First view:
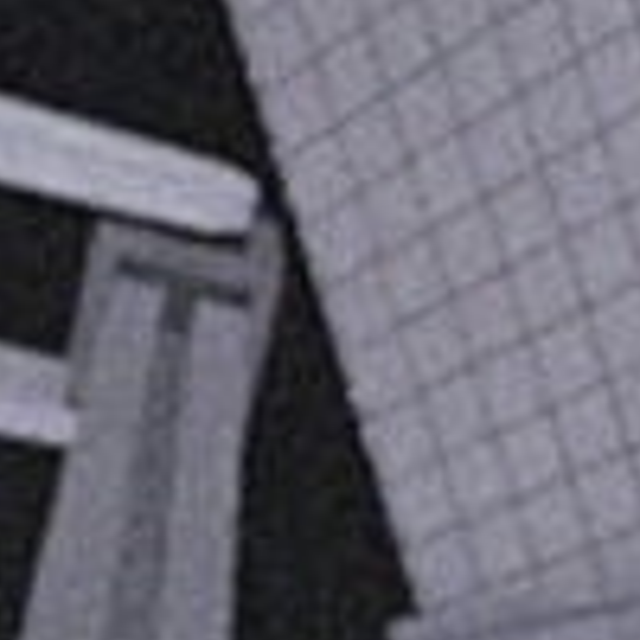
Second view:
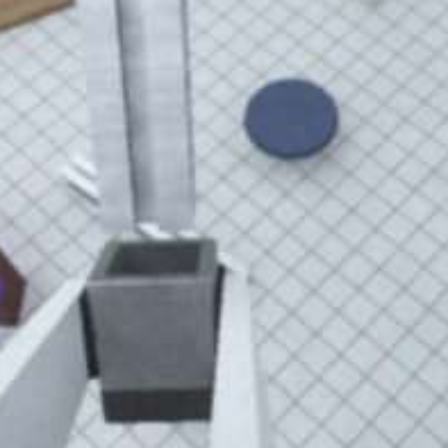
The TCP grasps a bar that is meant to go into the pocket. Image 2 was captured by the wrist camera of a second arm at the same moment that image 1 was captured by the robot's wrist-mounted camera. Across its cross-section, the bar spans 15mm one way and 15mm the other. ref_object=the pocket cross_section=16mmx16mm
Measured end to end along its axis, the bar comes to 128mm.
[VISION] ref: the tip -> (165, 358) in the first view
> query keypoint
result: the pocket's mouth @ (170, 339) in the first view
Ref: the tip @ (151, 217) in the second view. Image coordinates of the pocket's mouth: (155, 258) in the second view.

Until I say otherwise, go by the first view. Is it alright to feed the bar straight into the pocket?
Yes. It's lined up and straight, so push it straight in.
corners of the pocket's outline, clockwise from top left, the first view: (117, 253), (253, 291), (220, 421), (88, 386)
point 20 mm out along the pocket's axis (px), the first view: (162, 394)
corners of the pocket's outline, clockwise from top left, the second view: (118, 244), (202, 242), (197, 273), (103, 276)
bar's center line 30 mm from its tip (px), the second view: (137, 36)
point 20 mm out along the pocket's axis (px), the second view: (146, 147)
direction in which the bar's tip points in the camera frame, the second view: [0.01, 0.90, 0.43]
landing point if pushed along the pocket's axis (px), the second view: (155, 258)
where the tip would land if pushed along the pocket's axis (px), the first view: (168, 338)
